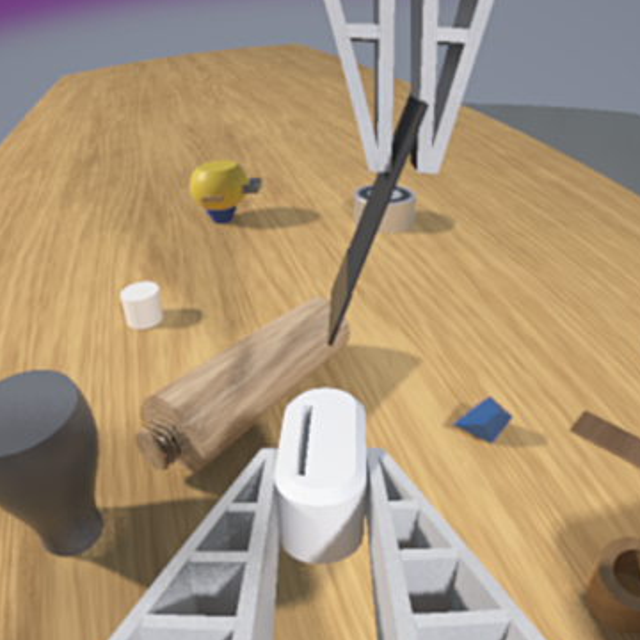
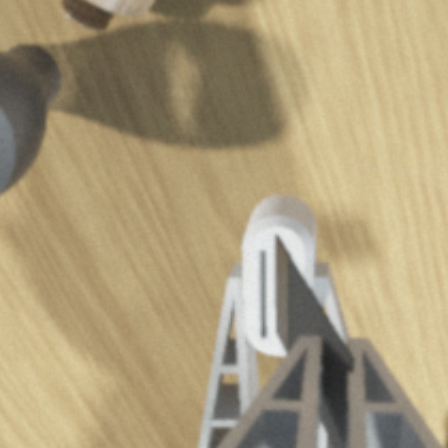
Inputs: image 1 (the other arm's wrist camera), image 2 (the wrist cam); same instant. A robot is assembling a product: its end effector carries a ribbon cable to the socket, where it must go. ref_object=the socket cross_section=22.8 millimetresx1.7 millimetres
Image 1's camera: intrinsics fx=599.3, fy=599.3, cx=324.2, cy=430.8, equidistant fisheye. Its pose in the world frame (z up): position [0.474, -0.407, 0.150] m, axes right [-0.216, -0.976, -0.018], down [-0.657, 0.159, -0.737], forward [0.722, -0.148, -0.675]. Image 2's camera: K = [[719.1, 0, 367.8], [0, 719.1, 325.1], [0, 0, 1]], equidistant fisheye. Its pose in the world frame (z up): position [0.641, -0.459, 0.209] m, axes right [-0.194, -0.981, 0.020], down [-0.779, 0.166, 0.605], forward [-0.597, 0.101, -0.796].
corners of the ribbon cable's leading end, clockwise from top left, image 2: [273, 234], [278, 233], [279, 331], [275, 331]
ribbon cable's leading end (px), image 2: [276, 284]
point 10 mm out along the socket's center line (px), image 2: [258, 317]
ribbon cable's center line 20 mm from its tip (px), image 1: [369, 219]
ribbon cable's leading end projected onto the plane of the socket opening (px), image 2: [283, 247]

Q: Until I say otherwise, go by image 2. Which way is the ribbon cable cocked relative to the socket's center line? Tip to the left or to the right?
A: left

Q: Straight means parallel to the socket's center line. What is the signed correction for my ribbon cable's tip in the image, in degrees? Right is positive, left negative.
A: 20°
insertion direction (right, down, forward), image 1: [0.01, 0.82, 0.57]
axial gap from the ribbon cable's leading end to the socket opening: 18.5 mm
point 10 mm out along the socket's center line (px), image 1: [303, 389]
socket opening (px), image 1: [304, 435]
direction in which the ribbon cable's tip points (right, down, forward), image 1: [-0.32, 0.74, 0.59]
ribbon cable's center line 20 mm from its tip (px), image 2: [305, 338]
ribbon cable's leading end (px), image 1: [331, 316]

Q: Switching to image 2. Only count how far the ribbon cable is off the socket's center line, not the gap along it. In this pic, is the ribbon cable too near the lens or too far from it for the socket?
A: Too near

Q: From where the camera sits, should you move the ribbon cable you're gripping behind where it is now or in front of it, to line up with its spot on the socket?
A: Behind
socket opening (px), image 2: [263, 296]
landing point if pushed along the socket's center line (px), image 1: [332, 400]

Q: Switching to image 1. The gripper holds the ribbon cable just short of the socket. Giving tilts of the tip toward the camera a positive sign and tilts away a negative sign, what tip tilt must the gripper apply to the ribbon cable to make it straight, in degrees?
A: +4°

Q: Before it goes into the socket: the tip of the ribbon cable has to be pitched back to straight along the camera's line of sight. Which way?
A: Toward the lens
